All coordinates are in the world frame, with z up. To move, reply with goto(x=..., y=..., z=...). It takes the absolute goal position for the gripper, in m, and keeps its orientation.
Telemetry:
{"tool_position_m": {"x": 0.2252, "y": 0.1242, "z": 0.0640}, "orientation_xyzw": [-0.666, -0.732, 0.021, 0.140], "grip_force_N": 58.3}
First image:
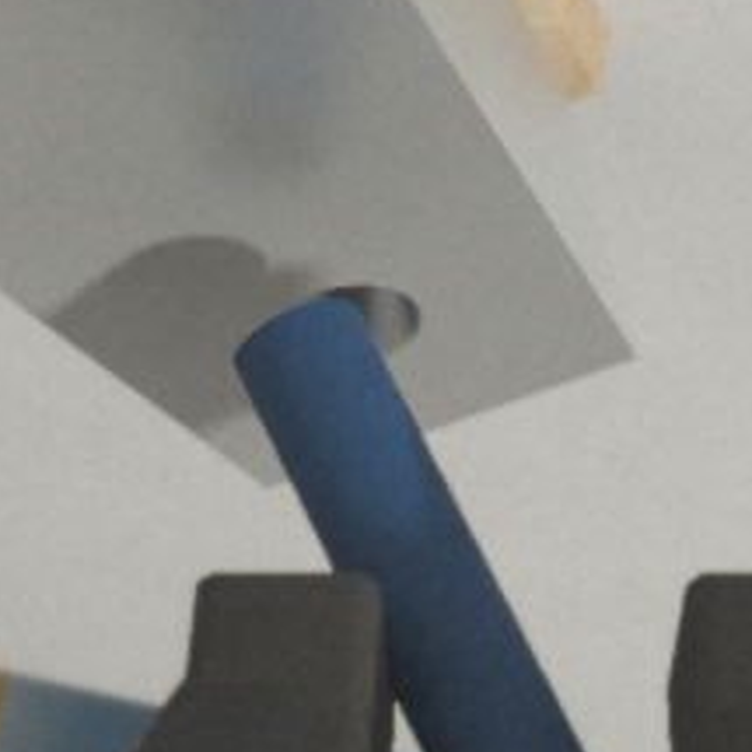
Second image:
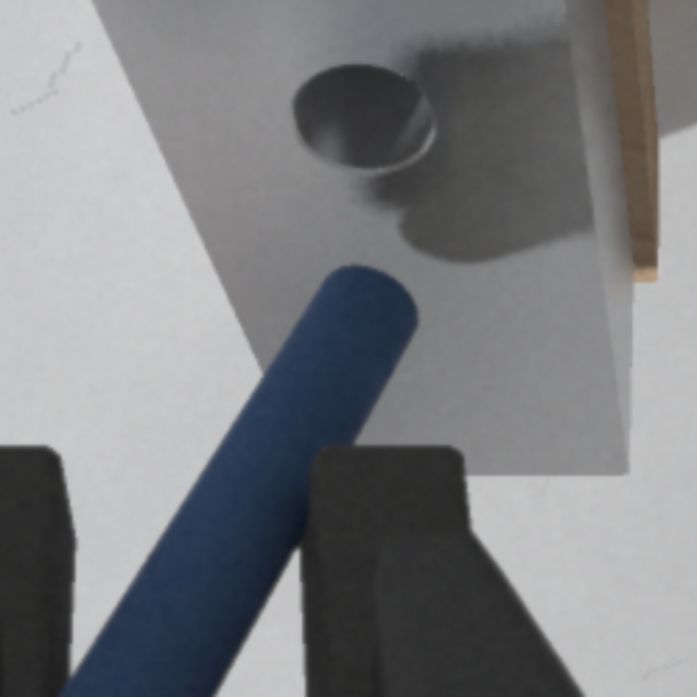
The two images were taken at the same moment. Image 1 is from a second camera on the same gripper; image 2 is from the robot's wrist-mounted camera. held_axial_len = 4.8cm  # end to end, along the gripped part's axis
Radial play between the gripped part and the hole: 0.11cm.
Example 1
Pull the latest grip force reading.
58.3 N
